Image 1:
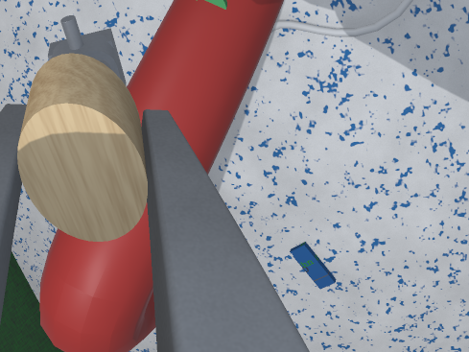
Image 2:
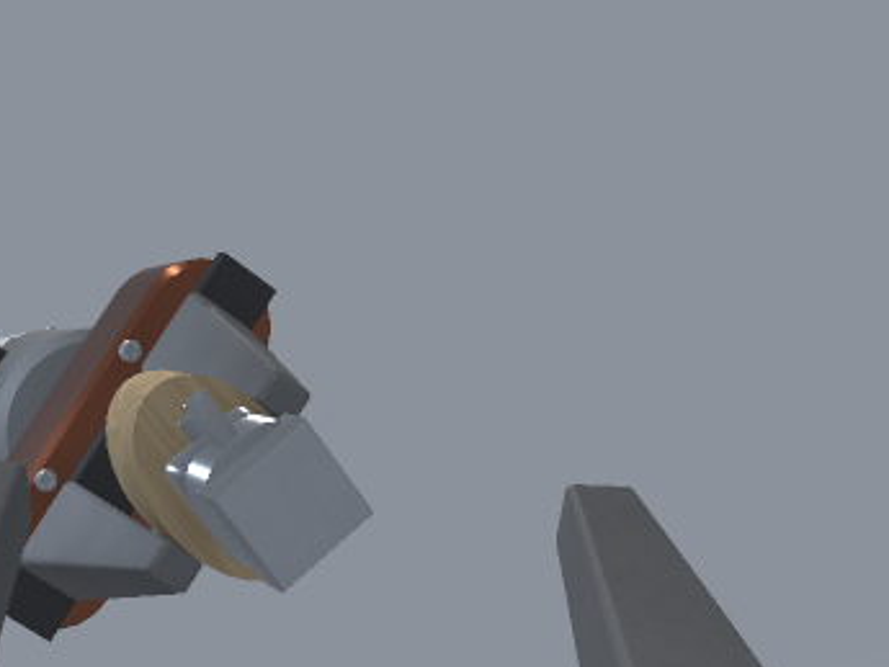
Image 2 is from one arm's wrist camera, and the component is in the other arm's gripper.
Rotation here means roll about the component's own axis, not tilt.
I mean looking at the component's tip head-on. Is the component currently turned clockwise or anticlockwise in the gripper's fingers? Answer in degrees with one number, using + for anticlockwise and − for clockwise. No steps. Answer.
-18
